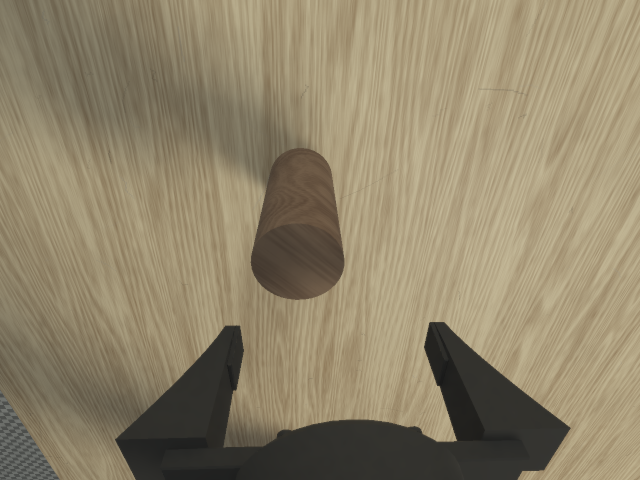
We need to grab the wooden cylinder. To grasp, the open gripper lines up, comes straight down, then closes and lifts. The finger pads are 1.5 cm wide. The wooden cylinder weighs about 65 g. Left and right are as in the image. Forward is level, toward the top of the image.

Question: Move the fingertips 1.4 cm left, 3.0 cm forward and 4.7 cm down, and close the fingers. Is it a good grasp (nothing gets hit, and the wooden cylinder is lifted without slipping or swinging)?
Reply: Yes

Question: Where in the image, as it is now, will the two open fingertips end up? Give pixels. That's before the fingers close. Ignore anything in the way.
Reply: (221, 222) and (381, 220)

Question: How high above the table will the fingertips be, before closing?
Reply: 5.9 cm

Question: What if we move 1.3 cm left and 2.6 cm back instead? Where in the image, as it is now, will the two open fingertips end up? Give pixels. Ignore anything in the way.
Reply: (220, 377) and (390, 374)

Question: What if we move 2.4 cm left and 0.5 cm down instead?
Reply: (188, 329) and (368, 326)
